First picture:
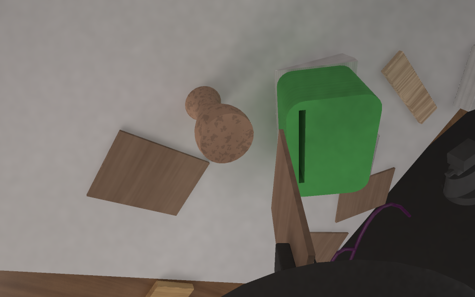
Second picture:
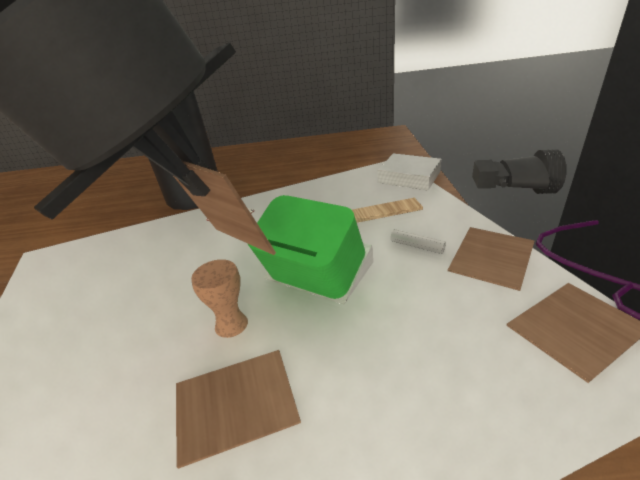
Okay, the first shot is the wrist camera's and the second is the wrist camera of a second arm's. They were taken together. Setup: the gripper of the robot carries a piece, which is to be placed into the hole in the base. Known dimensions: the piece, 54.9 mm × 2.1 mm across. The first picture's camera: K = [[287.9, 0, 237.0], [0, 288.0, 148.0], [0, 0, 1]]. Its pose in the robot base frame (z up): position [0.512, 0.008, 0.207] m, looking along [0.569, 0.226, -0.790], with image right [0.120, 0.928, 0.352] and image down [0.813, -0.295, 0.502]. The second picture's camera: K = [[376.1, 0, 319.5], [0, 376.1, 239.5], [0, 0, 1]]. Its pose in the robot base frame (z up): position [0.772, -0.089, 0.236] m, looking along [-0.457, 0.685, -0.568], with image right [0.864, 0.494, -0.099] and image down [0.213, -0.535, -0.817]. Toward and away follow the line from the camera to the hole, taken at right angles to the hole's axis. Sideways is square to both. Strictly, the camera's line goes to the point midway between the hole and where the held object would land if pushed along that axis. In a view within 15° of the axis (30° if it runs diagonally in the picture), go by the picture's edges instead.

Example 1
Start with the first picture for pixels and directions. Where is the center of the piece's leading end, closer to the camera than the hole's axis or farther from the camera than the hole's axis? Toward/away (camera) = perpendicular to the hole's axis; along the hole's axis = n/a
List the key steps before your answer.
The first picture: leading end at [276, 172], hole at [301, 149]
The second picture: leading end at [244, 240], hole at [283, 245]
Let g be the gap along the axis, d the offset away from the first picture's camera, and s the offset to the right in the first picture
s ≈ -17.4 mm
In the first picture it looks 7.6 mm out along the axis: 0.61 g + 0.79 d + 0.06 s = 7.6
In the second picture it looks 16.3 mm out along the axis: 0.66 g - 0.52 d + 0.54 s = 16.3
Solving: g = 29.6 mm, d = -11.9 mm
So: Closer

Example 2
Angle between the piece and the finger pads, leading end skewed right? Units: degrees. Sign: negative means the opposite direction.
0

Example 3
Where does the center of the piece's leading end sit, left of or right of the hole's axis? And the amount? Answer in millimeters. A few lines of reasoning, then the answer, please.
Leading end at [276, 172], hole at [301, 149]
Gap along the axis ≈ 29.8 mm
Pushed straight in, it lands at [271, 141]
Its miss has a component of 28.0 px left
Scale that way ≈ 1.61 px/mm
Offset = 28.0 / 1.61 = 17.4 mm
So: 17.4 mm left

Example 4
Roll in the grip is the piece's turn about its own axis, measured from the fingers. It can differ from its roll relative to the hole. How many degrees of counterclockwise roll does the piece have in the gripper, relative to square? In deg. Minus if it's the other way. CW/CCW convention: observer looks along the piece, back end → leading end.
0

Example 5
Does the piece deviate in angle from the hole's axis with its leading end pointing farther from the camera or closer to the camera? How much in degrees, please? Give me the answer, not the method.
0°

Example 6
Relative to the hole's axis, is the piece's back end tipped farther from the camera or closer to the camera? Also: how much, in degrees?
0°

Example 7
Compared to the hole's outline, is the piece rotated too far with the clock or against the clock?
with

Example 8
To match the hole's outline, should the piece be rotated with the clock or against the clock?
against
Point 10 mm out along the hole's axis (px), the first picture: [305, 159]
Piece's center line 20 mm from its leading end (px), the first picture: [281, 199]
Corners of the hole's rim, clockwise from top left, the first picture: [298, 110], [305, 109], [304, 182], [298, 183]
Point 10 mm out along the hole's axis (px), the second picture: [278, 238]
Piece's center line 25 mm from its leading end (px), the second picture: [227, 217]
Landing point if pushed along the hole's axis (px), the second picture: [261, 264]
